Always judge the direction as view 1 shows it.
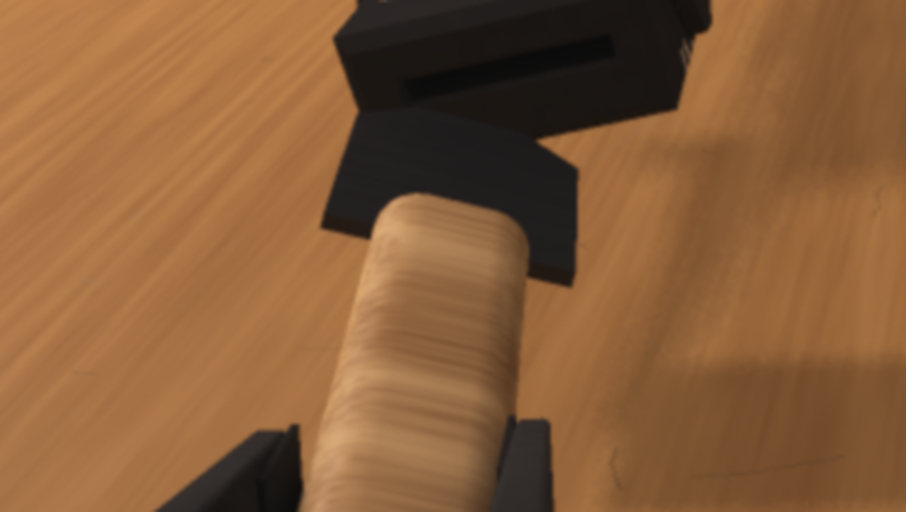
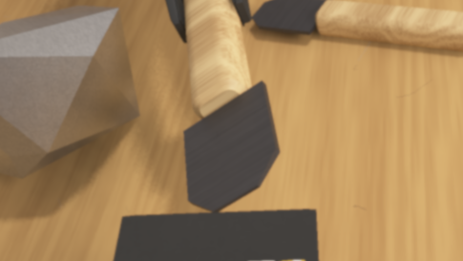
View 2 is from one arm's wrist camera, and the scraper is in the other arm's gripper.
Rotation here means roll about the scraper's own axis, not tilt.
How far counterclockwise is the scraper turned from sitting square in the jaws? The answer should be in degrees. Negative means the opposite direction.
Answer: -18
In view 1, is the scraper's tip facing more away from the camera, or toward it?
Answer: Away
